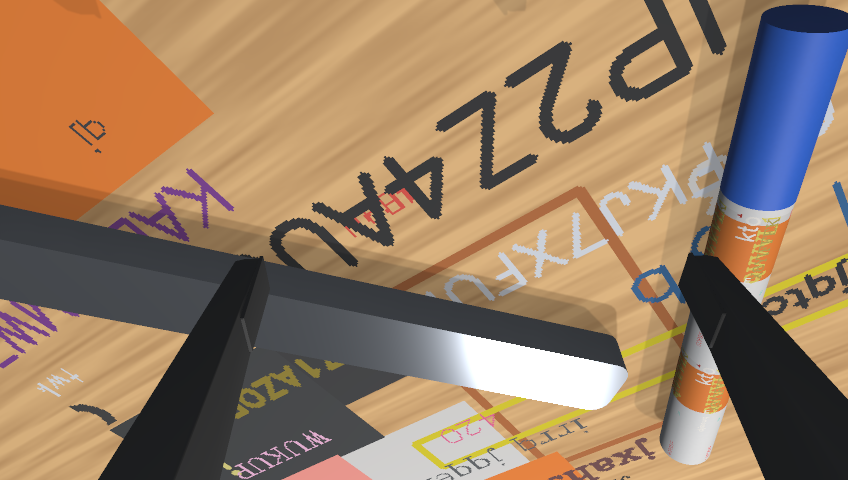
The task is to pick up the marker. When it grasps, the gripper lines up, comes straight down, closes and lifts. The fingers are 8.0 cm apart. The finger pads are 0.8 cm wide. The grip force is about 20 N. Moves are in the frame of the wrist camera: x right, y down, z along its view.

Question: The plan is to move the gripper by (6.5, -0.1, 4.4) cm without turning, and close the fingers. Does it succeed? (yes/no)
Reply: yes

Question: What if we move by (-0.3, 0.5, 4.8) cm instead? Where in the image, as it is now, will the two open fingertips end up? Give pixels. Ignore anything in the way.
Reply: (302, 282) and (599, 280)

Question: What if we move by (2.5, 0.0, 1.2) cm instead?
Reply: (400, 269) and (778, 266)

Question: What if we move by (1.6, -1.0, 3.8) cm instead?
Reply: (366, 225) and (682, 222)

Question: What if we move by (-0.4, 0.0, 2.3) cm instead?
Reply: (273, 267) and (622, 264)
